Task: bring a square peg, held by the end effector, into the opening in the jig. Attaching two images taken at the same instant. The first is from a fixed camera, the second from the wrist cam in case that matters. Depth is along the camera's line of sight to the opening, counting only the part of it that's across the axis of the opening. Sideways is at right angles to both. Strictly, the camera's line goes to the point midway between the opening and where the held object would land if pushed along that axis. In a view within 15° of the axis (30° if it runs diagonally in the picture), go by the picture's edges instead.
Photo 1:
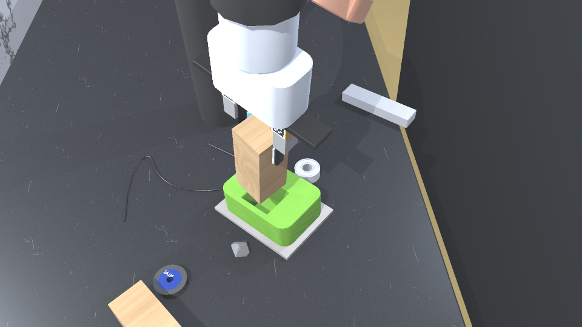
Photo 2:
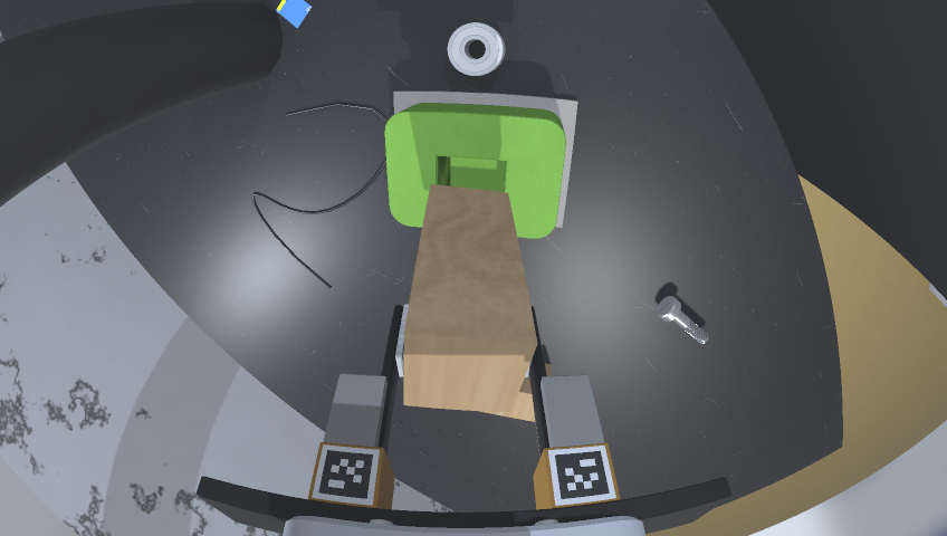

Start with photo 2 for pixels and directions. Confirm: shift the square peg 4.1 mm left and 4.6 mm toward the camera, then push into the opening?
Not yet. Tilt the square peg's back end 11.6° left, pivoting on its tip. Turn it 6.6° counterclockwise, as seen from its back end. Then make that move, and guide it straight in.
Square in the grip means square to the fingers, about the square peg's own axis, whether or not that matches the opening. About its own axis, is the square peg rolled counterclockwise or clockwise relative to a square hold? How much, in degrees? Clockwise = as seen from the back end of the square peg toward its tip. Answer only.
Clockwise, 6.6°
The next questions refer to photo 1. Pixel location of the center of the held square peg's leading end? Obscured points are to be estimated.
(261, 182)
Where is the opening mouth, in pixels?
(265, 194)
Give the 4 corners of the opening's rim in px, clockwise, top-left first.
(241, 196), (264, 176), (289, 192), (267, 213)
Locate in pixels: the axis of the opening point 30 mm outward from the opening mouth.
(263, 176)
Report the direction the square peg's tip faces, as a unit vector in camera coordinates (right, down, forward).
[-0.04, 0.53, 0.85]
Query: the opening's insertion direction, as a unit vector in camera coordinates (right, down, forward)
[0.05, 0.68, 0.74]
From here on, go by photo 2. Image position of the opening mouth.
(470, 191)
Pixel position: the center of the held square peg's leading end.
(464, 221)
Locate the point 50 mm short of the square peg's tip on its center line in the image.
(464, 285)
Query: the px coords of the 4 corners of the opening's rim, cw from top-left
(437, 156), (506, 161), (502, 225), (437, 219)
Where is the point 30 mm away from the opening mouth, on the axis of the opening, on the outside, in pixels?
(459, 213)
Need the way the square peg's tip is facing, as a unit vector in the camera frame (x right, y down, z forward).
[-0.02, -0.60, 0.80]
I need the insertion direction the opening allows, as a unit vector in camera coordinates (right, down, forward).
[0.17, -0.53, 0.83]
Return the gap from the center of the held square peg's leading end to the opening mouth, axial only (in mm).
27.4 mm
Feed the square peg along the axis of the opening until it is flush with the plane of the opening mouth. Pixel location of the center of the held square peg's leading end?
(474, 201)
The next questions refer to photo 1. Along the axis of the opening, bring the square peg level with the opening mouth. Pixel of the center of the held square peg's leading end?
(263, 198)
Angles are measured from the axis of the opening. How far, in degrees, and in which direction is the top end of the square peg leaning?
3.7° to the right
